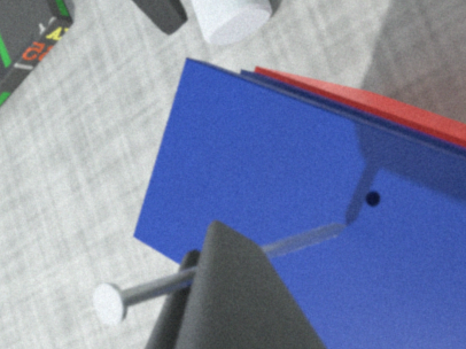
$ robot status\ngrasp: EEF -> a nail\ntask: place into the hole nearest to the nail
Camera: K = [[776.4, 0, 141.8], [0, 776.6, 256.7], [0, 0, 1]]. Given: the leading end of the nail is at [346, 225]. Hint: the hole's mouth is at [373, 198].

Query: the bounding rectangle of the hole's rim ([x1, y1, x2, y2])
[365, 190, 380, 207]
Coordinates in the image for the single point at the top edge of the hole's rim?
[372, 190]
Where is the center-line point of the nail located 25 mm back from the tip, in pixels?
[265, 252]
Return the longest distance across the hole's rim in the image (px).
16
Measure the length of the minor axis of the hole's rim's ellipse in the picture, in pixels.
15
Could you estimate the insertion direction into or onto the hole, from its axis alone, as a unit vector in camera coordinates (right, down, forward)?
[0.68, -0.05, 0.73]
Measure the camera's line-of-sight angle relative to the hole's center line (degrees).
26
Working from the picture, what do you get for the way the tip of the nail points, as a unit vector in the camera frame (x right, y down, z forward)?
[0.71, -0.20, 0.68]
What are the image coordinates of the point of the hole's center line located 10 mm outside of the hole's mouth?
[346, 198]
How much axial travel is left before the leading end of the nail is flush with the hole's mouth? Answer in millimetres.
0.2 mm
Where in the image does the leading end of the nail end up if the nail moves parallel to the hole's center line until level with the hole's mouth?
[346, 225]
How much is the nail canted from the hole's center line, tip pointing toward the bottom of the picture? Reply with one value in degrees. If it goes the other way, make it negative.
-9
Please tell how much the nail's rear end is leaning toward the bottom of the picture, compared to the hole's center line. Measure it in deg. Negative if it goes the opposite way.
9
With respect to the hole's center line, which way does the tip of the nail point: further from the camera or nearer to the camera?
Nearer
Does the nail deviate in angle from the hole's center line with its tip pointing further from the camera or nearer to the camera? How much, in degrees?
3° nearer
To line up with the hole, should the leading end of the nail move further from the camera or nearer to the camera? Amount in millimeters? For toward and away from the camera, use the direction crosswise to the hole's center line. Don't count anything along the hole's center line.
5.3 mm nearer
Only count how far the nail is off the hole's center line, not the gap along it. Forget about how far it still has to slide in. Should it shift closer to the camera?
Yes
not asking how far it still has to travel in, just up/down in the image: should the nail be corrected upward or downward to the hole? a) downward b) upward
b
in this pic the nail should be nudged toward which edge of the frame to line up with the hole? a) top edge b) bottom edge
a
